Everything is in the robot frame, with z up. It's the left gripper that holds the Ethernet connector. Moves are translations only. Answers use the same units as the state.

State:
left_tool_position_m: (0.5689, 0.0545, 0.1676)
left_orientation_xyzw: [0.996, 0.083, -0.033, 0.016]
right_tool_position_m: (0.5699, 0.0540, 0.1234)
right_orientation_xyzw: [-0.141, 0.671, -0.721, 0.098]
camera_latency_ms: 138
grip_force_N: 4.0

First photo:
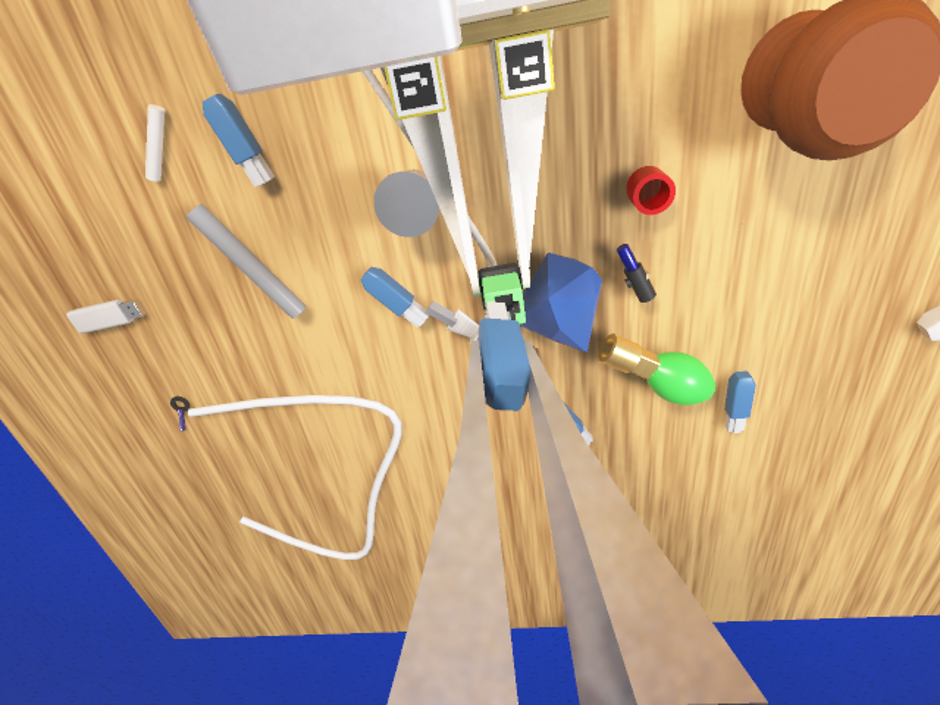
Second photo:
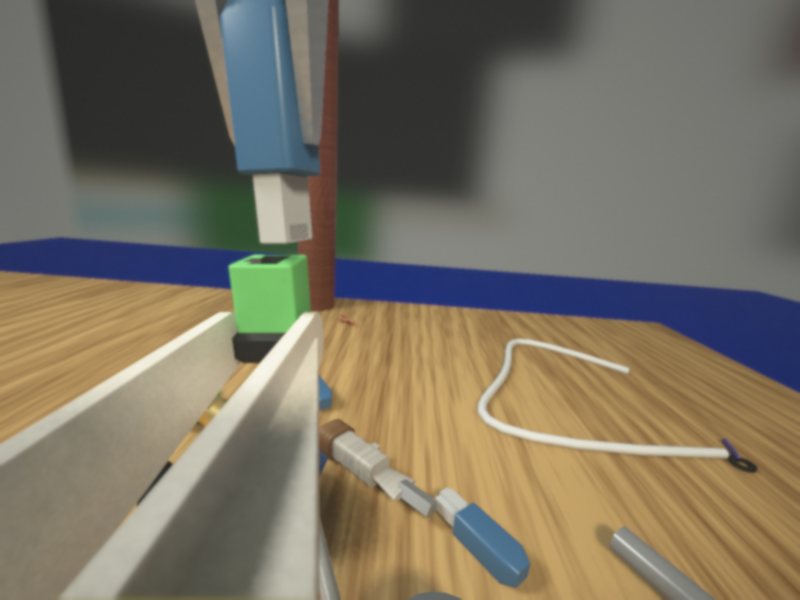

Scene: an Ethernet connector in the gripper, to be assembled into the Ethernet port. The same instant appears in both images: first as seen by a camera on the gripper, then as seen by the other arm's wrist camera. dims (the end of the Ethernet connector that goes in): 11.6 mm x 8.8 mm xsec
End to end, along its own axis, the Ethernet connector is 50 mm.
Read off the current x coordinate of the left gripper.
0.5689 m
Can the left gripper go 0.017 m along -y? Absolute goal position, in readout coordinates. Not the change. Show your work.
Now at (0.5689, 0.0545, 0.1676)
Move by (0.0000, -0.0170, 0.0000)
x: 0.5689 + 0.0000 = 0.5689
y: 0.0545 - 0.0170 = 0.0375
z: 0.1676 + 0.0000 = 0.1676
Answer: (0.5689, 0.0375, 0.1676)
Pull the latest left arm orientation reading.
[0.996, 0.083, -0.033, 0.016]
